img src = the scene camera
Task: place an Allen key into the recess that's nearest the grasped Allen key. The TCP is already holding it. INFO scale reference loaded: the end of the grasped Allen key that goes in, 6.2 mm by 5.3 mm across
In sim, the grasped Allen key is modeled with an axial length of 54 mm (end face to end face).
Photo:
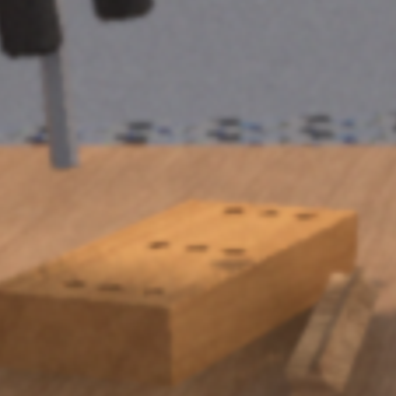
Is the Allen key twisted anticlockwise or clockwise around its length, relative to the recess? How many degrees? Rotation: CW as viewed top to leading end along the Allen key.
Can't tell exactly from this view: probably between 37 degrees clockwise and 17 degrees anticlockwise. A closer look or another angle would help.
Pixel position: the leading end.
(65, 169)
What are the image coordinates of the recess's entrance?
(72, 284)
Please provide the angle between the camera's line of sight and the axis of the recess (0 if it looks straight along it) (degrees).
76 degrees
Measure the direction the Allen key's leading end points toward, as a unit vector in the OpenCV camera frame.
[0.10, 0.97, 0.21]
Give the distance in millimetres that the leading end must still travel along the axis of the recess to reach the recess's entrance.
24.5 mm
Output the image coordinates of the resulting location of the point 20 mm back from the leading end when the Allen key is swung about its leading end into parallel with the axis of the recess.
(60, 70)
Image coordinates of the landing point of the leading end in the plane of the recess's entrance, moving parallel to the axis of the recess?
(71, 285)
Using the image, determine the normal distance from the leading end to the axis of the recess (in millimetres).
1.2 mm
